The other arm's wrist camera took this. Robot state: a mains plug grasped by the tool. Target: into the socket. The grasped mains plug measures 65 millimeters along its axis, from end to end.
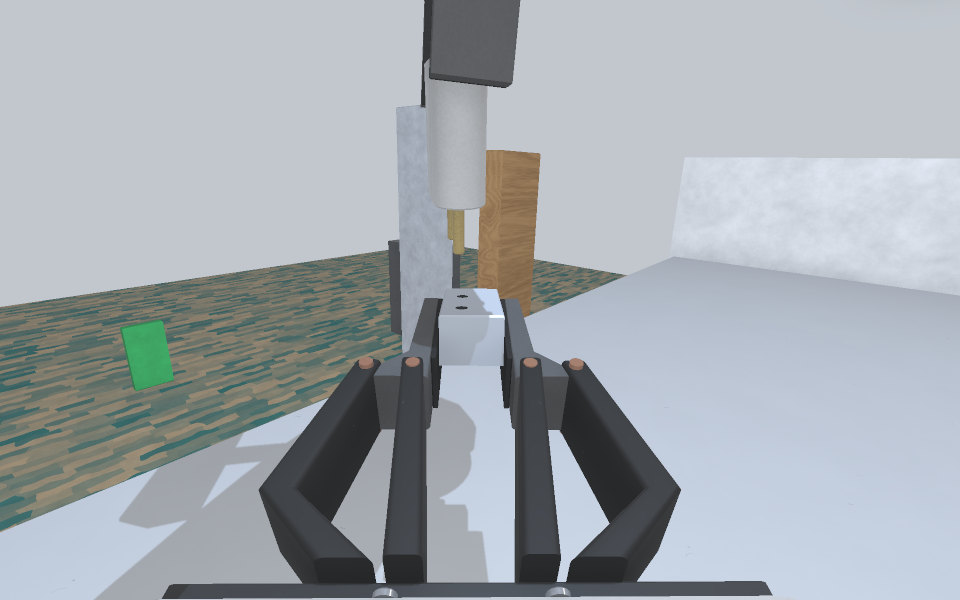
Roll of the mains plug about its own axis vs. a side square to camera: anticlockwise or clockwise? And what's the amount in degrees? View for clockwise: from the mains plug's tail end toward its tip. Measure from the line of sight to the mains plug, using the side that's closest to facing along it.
7 degrees anticlockwise

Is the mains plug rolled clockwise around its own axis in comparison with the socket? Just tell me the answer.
no
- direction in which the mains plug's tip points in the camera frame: [-0.01, 0.91, 0.42]
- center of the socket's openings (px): (462, 301)
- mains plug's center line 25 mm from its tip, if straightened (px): (455, 180)
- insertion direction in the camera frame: [-0.01, 0.97, 0.25]
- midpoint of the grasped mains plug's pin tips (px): (455, 245)
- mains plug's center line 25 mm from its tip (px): (455, 181)

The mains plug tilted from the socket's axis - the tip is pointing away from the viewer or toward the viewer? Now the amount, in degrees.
10 degrees away

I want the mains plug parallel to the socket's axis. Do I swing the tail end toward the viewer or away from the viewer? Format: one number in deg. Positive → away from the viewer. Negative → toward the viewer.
10
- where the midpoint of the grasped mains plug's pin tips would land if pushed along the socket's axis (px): (455, 301)
